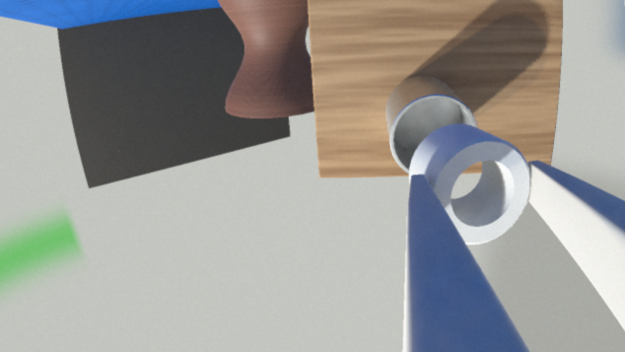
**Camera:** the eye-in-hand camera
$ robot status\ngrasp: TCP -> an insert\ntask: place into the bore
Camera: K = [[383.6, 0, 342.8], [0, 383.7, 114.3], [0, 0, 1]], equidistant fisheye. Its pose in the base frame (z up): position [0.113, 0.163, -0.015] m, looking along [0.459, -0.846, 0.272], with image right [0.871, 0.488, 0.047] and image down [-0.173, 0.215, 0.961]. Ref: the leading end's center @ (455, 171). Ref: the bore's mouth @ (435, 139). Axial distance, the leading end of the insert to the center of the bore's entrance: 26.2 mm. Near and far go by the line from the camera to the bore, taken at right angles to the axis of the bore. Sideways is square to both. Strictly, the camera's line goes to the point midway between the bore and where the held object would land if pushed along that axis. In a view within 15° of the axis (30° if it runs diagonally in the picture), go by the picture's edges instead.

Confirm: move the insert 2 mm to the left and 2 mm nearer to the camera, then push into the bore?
No. Tilt the insert's back end 10 deg to the left and 3 deg further from the camera, pivoting on its leading end. Then make that move, and slide it straight in.
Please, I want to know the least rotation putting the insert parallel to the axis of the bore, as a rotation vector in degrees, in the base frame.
[6, 4, 8]
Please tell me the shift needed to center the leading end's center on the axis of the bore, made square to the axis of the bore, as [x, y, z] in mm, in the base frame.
[-2.0, -1.3, -1.4]
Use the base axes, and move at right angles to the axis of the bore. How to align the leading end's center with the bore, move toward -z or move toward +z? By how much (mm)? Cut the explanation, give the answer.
-z, 1 mm
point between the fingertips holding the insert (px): (475, 183)
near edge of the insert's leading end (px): (435, 130)
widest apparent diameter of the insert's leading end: 96 px
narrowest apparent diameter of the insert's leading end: 84 px
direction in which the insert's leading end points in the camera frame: [-0.07, -0.14, 0.99]
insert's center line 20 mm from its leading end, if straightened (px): (470, 202)
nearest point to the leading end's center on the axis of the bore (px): (448, 167)
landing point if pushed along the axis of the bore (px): (441, 142)
